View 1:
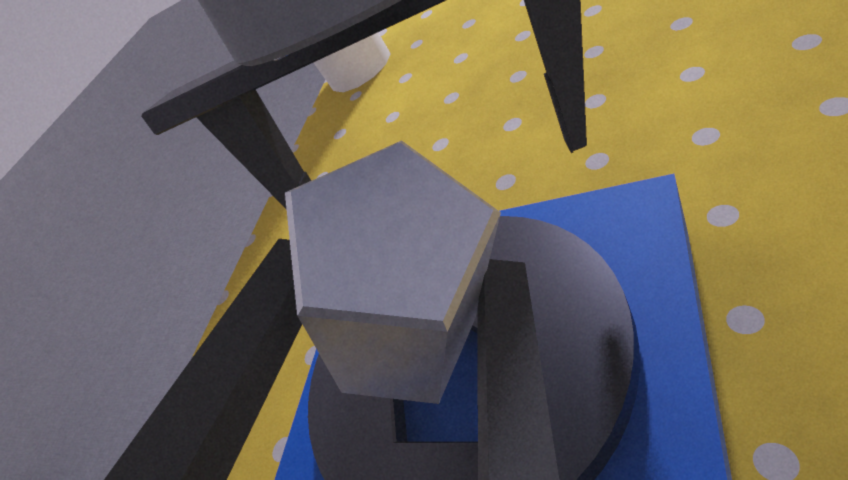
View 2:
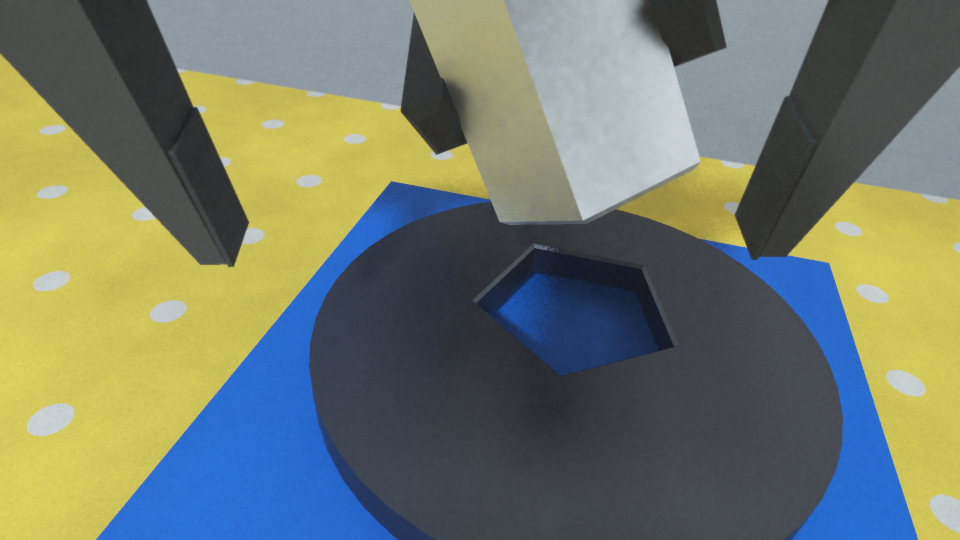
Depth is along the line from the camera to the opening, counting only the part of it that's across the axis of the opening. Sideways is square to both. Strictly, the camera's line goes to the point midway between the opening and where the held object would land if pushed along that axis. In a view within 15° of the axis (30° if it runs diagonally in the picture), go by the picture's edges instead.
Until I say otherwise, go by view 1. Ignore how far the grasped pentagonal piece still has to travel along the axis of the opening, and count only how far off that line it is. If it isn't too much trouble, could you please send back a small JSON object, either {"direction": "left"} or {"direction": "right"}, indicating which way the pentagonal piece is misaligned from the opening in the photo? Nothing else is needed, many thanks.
{"direction": "left"}

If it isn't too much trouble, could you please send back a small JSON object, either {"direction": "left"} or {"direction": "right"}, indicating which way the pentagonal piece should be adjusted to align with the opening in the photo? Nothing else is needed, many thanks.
{"direction": "right"}

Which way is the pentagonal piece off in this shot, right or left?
It's off to the left.

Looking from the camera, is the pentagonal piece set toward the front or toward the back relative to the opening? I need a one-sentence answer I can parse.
It is set toward the front.

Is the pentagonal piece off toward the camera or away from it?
toward

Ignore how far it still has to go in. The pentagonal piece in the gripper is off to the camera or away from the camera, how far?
To the camera, 0.8 mm.

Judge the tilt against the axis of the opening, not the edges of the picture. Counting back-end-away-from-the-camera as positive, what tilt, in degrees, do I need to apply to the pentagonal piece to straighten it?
28.7 degrees

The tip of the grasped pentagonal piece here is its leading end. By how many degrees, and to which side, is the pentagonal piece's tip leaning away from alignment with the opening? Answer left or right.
11.5 degrees, left
